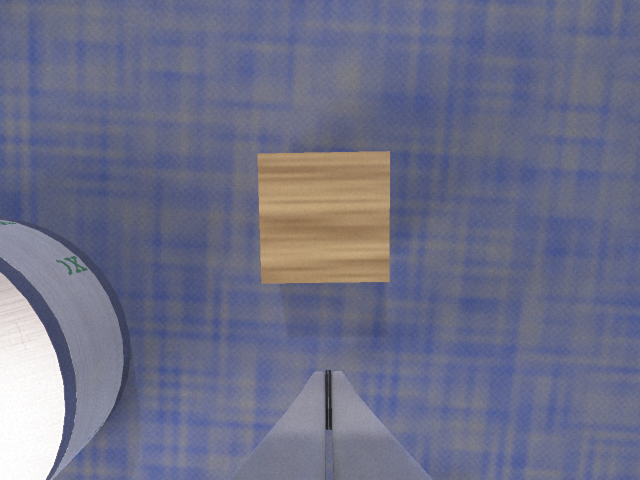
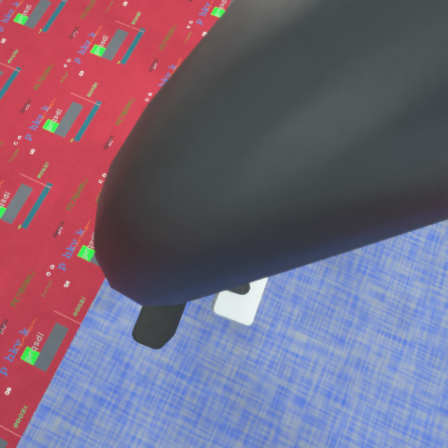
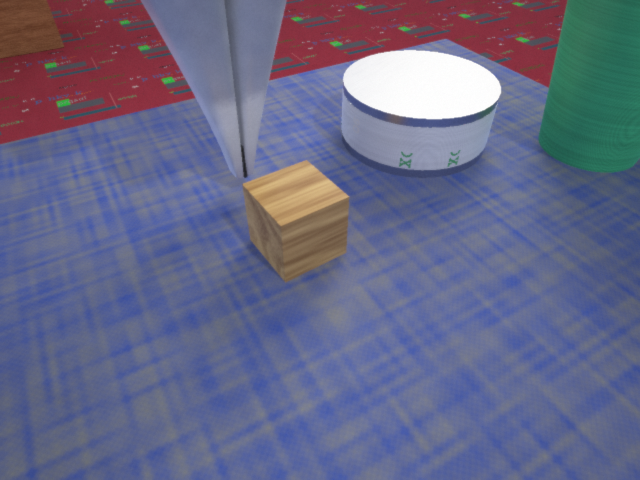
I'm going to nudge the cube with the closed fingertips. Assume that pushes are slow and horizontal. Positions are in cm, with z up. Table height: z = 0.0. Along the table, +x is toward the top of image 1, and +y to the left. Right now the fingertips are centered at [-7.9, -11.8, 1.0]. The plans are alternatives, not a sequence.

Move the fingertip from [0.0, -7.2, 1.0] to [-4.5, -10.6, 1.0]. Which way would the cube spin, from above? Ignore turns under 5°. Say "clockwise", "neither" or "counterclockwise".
counterclockwise

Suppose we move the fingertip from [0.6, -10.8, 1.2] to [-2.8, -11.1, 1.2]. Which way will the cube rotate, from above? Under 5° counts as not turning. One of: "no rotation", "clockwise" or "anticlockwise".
anticlockwise

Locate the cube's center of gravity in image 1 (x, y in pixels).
[324, 215]
